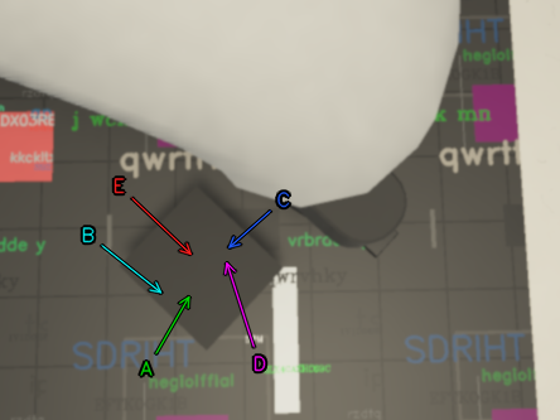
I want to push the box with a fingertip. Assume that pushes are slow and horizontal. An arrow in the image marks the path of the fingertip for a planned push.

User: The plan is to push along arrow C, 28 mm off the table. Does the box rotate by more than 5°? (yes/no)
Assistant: no
